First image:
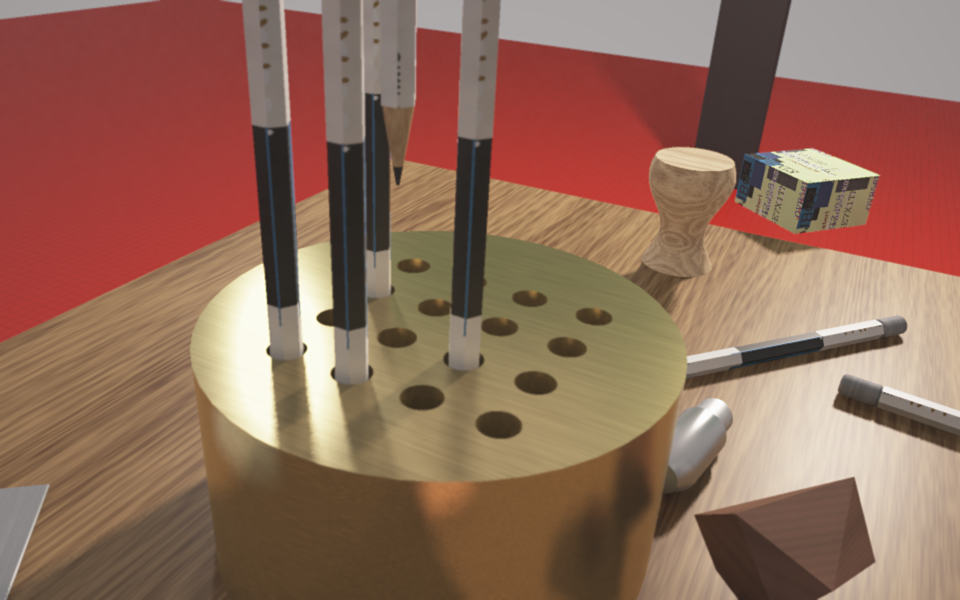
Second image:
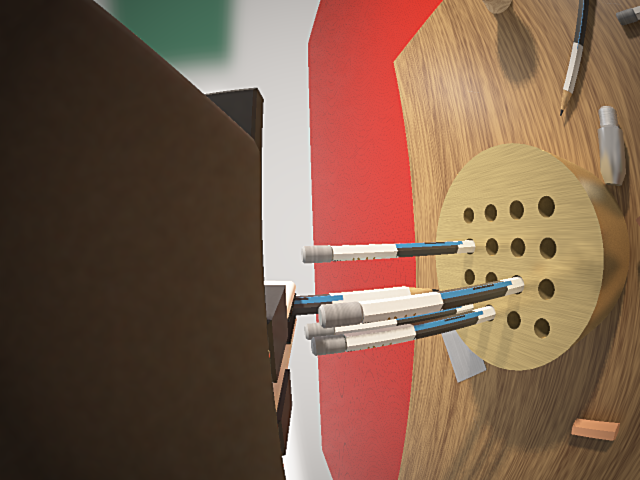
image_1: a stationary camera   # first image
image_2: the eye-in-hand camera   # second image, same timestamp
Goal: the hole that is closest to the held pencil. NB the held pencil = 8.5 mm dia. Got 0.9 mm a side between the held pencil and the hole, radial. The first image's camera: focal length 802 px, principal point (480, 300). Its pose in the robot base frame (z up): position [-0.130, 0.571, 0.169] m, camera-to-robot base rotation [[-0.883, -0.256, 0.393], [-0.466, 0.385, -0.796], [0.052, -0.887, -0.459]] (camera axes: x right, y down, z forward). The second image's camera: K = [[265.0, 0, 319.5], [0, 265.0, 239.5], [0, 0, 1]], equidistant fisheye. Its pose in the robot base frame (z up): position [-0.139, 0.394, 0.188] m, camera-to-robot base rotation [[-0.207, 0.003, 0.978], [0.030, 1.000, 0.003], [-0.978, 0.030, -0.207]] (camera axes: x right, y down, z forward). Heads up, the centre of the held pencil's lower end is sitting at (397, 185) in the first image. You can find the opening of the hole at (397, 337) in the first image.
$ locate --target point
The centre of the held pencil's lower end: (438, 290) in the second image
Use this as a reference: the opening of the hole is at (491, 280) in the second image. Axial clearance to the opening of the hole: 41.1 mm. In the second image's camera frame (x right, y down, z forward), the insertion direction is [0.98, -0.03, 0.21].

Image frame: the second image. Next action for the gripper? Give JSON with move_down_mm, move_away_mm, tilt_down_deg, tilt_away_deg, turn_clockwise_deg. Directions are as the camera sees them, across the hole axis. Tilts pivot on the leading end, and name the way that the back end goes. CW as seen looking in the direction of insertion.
{"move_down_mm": -0.3, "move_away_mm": 0.1, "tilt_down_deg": 0, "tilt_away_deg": 0, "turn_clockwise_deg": 0}
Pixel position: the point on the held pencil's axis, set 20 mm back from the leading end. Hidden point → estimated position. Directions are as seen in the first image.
(398, 98)
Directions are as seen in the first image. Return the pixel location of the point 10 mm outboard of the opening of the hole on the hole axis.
(397, 303)
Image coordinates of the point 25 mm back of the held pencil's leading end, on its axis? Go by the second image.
(395, 296)
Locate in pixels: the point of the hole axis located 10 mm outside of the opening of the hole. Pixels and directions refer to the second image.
(480, 282)
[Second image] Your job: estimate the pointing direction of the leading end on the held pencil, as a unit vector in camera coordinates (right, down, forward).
[0.98, -0.03, 0.21]
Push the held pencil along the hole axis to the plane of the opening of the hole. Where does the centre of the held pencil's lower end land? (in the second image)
(491, 281)
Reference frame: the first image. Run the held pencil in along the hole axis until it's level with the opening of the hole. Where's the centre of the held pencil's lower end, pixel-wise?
(397, 338)
